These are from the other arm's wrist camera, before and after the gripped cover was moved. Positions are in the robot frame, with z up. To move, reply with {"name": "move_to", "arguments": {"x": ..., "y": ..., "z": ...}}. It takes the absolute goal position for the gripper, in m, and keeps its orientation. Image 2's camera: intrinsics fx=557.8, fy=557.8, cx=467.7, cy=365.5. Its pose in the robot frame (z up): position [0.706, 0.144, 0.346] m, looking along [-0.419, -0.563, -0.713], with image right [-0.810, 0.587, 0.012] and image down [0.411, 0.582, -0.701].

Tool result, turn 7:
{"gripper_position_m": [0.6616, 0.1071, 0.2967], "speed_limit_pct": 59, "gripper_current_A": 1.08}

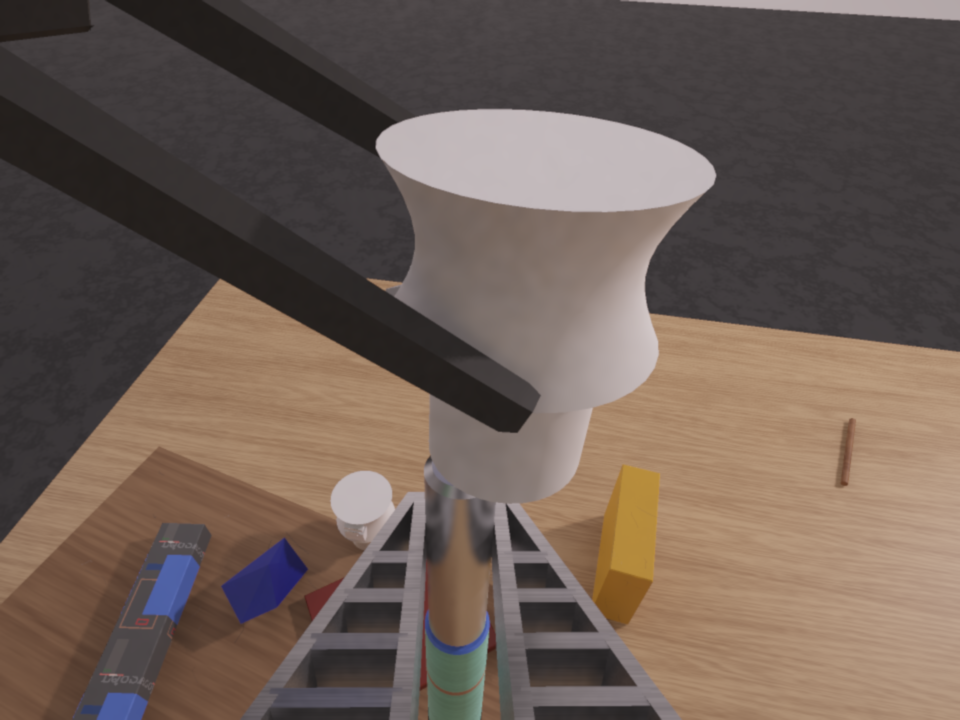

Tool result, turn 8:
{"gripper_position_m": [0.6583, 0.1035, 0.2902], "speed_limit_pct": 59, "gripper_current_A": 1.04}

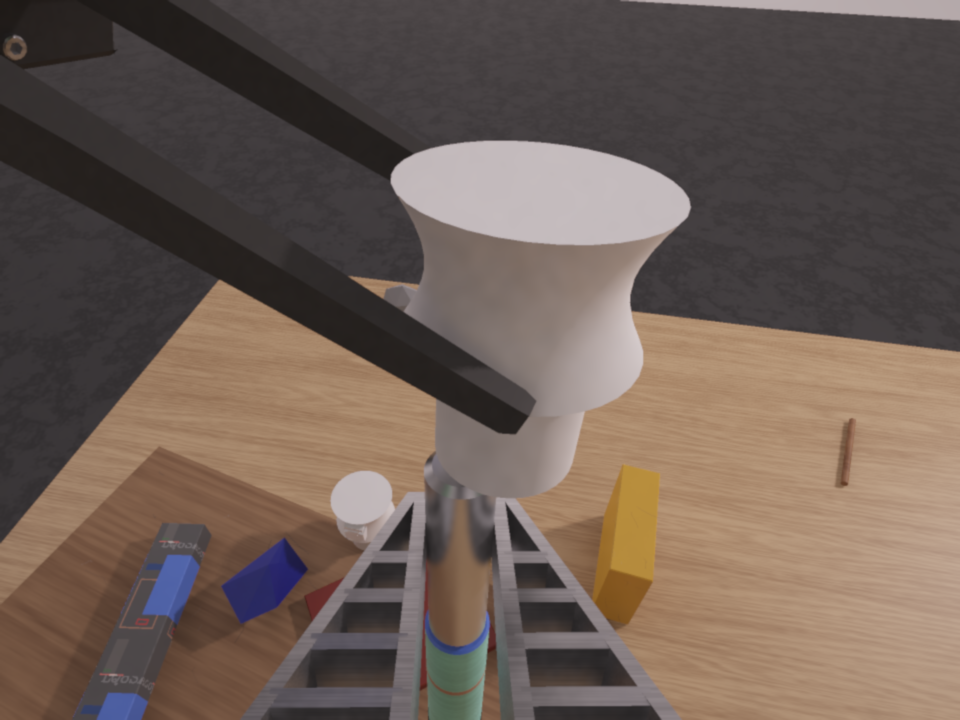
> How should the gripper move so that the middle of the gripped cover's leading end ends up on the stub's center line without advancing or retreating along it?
{"name": "move_to", "arguments": {"x": 0.6641, "y": 0.0988, "z": 0.2902}}
